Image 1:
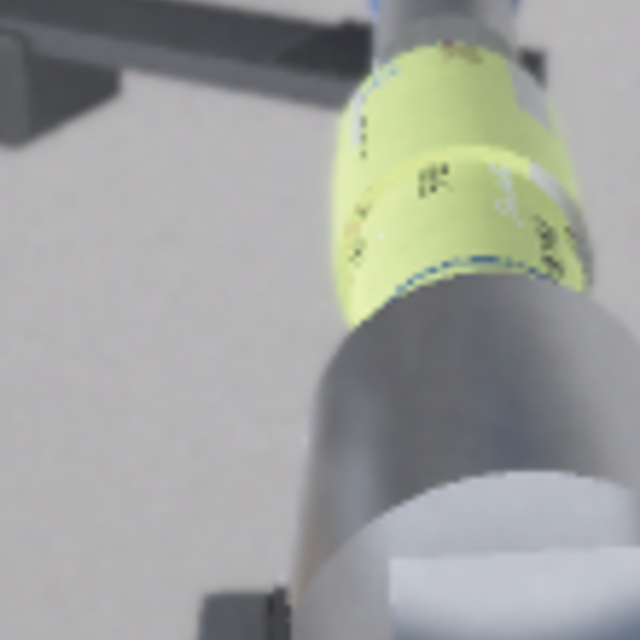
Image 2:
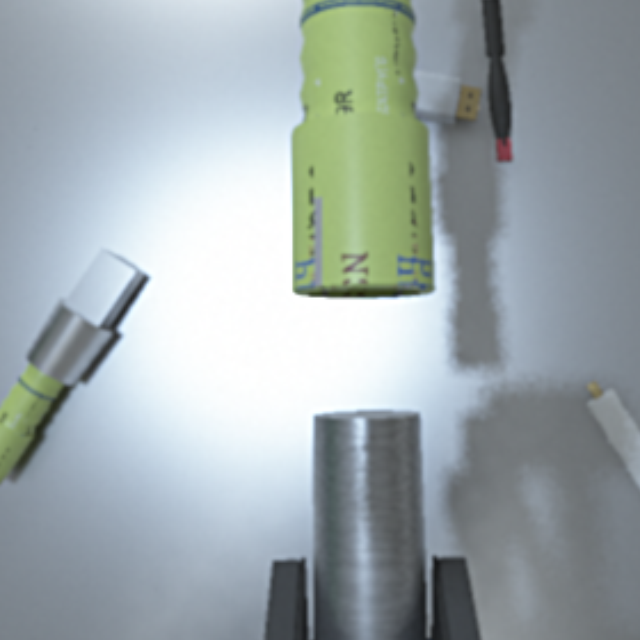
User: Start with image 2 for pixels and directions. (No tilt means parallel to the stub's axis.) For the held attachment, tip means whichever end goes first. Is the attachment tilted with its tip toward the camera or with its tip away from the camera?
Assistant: It's tilted 2.1° with its tip toward the camera.
